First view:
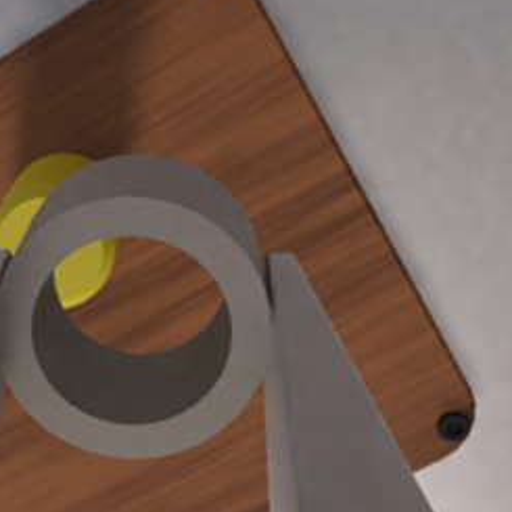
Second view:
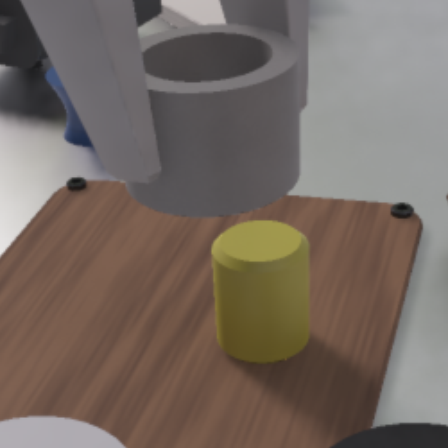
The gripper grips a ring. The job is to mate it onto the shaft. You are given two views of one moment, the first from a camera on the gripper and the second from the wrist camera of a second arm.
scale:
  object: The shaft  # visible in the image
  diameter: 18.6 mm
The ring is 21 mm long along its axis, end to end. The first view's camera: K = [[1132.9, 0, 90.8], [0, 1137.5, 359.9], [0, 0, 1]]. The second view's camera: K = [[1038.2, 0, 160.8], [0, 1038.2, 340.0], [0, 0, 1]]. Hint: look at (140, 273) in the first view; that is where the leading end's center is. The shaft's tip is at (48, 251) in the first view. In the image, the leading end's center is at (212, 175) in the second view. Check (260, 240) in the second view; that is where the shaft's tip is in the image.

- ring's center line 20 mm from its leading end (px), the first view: (131, 330)
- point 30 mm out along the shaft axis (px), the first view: (17, 324)
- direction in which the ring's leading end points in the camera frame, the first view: [0.09, -0.38, 0.92]
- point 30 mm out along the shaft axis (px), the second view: (255, 90)
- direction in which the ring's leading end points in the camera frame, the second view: [0.08, 0.81, 0.58]
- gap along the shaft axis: 20.1 mm
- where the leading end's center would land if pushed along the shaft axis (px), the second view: (218, 275)
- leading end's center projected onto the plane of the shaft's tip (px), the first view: (147, 229)
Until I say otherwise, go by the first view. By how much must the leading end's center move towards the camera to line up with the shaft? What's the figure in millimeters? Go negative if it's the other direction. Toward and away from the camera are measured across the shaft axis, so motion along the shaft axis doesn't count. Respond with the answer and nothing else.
-7.1
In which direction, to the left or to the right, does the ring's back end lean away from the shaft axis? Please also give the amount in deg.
0 deg
